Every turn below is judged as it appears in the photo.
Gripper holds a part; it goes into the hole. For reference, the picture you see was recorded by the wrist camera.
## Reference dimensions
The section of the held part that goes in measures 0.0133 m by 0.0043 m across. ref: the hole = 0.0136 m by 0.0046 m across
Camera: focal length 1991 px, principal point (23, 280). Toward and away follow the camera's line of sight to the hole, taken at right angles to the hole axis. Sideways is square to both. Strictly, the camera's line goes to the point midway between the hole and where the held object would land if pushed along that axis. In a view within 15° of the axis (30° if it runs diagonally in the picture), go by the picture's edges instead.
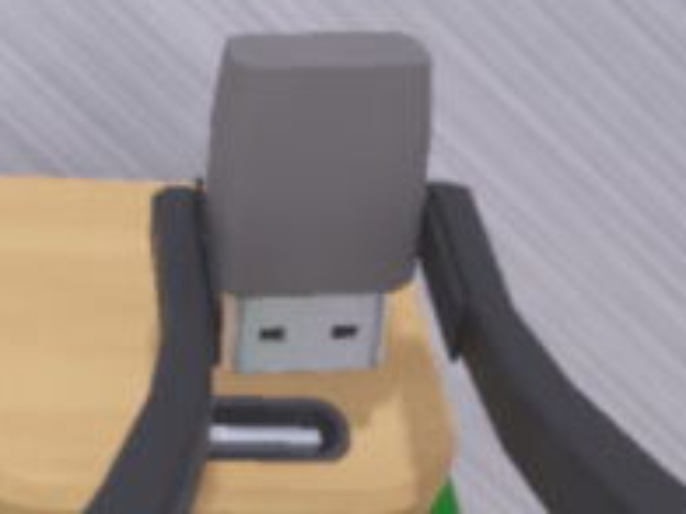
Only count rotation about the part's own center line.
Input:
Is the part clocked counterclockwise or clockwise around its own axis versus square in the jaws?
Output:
Counterclockwise
